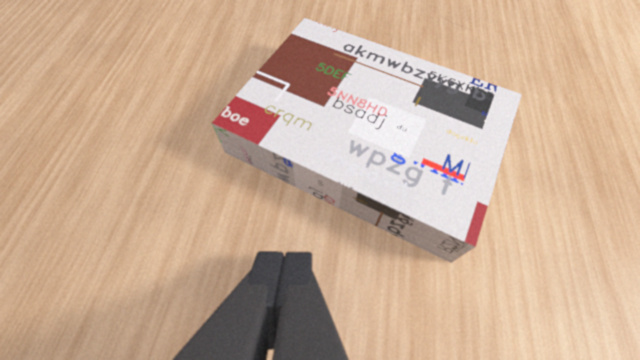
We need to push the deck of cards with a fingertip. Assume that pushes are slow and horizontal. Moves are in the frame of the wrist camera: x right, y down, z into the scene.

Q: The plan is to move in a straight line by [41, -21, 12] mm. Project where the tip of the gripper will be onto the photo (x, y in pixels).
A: [404, 202]

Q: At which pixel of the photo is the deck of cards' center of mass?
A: [368, 124]

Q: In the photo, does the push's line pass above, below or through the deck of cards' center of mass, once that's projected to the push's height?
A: Below it

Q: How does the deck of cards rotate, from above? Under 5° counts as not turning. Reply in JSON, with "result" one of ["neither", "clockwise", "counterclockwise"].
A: {"result": "counterclockwise"}
